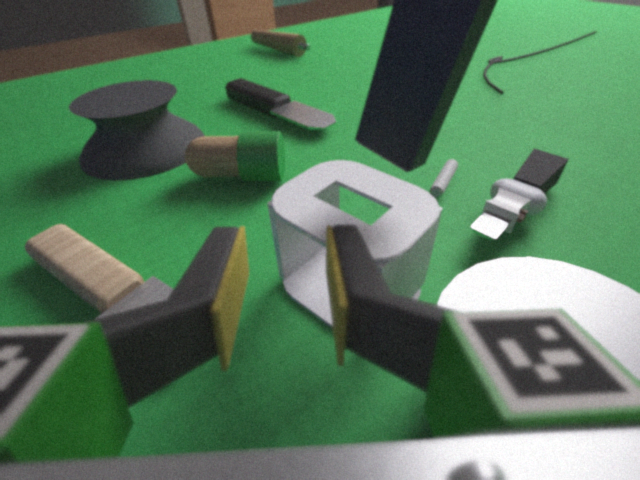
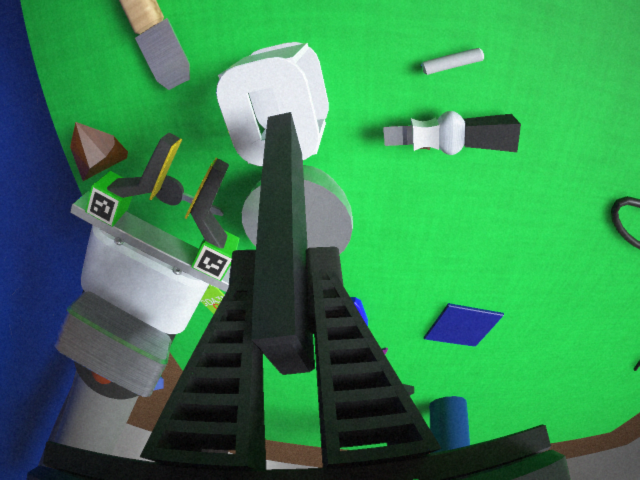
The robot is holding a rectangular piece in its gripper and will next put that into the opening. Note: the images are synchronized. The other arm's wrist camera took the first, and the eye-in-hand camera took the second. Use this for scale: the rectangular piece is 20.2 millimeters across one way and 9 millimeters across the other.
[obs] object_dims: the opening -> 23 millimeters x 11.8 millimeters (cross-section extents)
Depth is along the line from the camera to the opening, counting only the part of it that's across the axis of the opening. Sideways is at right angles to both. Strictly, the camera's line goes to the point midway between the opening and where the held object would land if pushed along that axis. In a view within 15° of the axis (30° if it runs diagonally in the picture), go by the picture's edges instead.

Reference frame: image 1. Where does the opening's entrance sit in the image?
(352,200)

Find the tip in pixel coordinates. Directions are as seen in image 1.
(388,155)

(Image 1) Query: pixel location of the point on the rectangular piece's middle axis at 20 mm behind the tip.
(412,87)

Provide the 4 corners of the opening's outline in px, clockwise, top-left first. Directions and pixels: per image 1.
(312,195), (336,180), (393,206), (371,225)

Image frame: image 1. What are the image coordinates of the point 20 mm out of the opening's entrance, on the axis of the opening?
(354,142)

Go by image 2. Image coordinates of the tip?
(285,134)

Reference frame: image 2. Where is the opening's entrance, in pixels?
(266,115)

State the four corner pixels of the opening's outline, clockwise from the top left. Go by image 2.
(246,93), (272,87), (286,136), (261,140)

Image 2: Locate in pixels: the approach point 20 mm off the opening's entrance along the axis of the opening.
(253,134)

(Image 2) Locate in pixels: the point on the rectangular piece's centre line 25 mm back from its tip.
(285,173)

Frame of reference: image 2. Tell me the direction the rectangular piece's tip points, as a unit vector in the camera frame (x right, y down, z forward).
[-0.07, -0.75, 0.66]

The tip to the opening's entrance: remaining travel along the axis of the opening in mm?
13 mm

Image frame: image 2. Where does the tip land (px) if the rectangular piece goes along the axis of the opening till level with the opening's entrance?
(292,121)

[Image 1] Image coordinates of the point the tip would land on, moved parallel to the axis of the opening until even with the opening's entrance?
(384,192)

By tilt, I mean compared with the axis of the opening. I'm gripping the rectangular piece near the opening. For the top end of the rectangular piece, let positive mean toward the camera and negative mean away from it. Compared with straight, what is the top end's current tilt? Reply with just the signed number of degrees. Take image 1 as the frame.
-3

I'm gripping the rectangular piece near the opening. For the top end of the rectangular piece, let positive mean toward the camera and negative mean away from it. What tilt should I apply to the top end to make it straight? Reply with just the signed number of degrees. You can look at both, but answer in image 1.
3

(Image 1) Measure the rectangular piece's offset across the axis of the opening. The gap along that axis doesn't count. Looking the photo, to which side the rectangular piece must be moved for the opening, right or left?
Left

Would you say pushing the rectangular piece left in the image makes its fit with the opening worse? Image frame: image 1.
No

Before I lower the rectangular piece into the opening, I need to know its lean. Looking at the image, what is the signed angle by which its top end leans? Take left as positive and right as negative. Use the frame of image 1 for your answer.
-13°

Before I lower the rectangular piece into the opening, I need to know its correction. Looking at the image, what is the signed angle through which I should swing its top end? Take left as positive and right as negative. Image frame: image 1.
13°

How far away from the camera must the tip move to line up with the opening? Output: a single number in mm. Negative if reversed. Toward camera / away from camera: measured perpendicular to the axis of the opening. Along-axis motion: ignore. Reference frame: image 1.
-6

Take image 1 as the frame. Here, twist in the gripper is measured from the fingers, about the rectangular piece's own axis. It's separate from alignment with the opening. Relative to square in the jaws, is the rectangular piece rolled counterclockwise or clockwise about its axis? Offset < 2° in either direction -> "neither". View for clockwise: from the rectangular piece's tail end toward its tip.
counterclockwise
